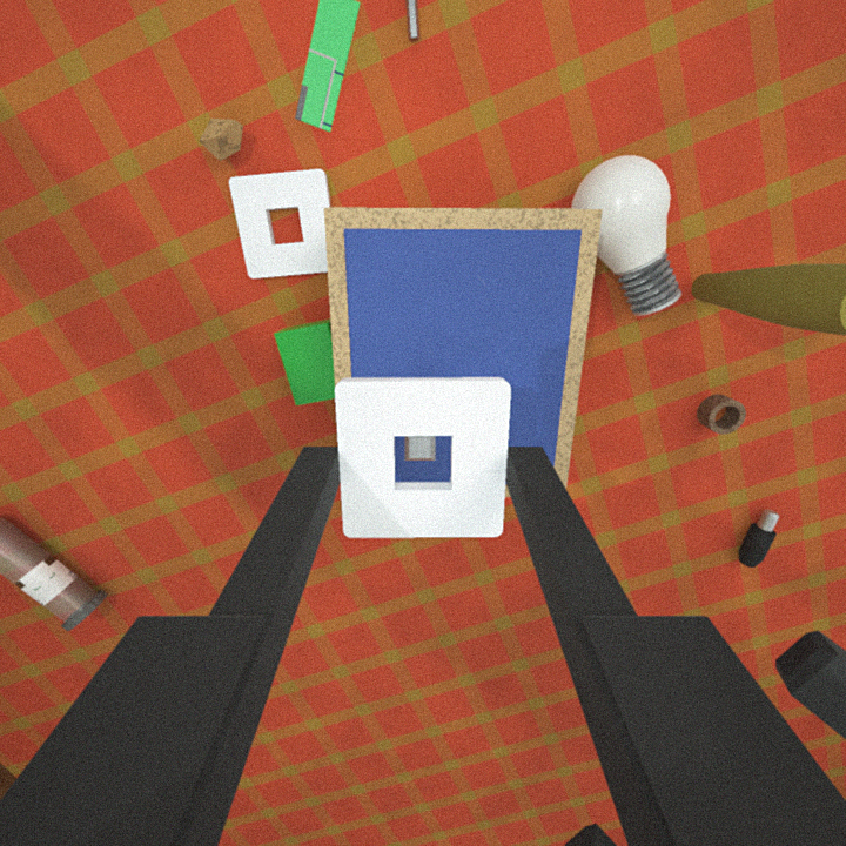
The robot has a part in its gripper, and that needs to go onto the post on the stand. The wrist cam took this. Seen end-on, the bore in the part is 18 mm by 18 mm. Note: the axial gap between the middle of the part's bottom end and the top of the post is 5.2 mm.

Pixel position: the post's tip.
(420, 448)
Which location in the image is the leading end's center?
(422, 456)
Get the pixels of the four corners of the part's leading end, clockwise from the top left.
(338, 377), (507, 377), (498, 526), (346, 527)
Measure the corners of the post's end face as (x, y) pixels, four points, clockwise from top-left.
(409, 438), (430, 438), (430, 458), (409, 458)
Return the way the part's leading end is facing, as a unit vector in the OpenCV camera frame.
[-0.01, -0.29, 0.96]
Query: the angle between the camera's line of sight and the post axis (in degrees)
23 degrees
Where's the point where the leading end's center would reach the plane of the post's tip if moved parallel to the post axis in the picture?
(422, 449)
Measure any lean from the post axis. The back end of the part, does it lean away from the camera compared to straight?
No
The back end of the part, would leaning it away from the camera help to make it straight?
Yes
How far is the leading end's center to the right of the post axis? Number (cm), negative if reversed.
0.1
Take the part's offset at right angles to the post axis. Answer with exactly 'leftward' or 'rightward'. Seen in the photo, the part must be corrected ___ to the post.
leftward
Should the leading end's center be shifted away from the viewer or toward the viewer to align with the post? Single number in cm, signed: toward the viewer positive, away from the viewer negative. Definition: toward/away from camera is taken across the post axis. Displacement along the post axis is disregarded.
0.0
